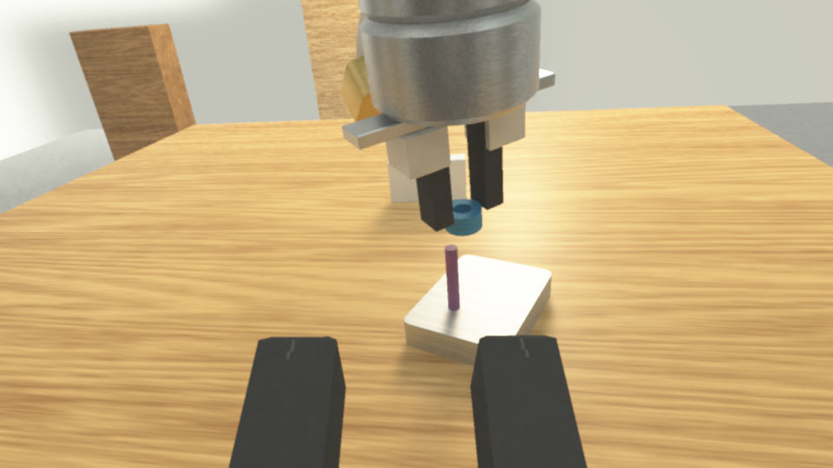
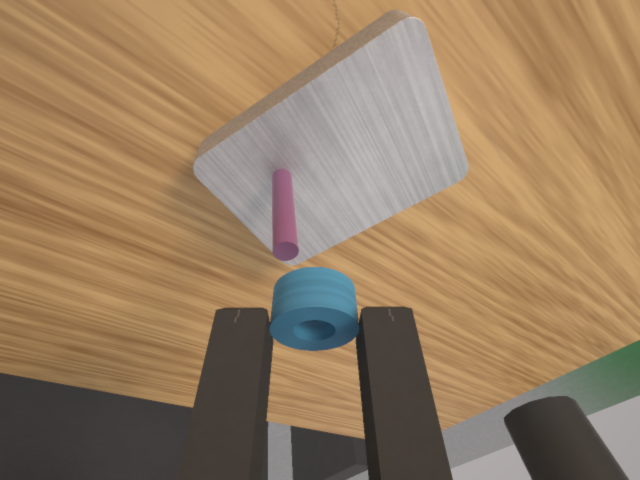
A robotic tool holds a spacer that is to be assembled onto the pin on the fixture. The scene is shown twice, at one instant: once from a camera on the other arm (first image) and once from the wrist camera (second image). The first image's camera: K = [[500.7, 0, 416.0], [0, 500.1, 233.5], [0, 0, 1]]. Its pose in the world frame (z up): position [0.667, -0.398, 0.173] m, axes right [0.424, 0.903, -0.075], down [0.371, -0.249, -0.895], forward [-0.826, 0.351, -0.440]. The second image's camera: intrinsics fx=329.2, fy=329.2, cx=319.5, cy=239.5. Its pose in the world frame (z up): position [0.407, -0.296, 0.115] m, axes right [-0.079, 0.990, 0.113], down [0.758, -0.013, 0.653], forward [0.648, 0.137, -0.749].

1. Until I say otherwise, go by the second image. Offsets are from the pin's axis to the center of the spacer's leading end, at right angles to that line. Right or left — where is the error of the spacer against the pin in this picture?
Right

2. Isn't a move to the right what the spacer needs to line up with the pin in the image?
No

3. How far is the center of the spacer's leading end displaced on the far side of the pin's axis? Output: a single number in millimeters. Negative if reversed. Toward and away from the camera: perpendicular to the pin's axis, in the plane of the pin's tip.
3.0

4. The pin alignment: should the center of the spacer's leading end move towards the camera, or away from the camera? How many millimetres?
towards, 3.0 mm

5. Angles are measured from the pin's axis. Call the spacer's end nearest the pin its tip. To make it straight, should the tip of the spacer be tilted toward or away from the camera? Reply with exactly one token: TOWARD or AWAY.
AWAY

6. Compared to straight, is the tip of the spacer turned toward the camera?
Yes

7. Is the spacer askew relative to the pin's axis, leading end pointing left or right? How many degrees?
right, 6°
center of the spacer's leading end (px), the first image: (463, 225)
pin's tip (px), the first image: (451, 247)
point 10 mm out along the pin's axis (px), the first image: (450, 230)
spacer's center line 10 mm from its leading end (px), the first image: (462, 209)
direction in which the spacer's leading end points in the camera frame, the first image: [0.11, 0.83, 0.55]
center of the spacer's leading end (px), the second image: (314, 291)
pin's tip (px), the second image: (285, 251)
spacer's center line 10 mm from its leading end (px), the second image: (314, 330)
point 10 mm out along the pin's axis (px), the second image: (287, 280)
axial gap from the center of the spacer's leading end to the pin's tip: 11.5 mm
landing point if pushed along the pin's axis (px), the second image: (310, 257)
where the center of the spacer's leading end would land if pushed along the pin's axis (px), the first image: (464, 246)
